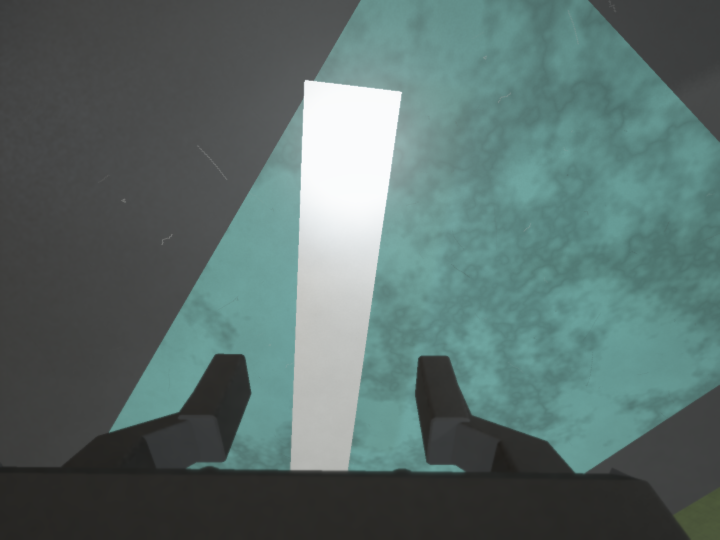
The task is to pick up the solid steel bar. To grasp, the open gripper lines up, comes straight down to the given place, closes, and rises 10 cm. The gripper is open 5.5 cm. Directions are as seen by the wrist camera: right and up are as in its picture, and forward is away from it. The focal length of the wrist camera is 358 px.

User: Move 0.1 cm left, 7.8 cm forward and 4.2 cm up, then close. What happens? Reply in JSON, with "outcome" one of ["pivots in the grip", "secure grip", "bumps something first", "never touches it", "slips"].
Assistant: {"outcome": "pivots in the grip"}

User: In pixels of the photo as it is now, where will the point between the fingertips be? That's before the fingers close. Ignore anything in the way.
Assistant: (341, 257)
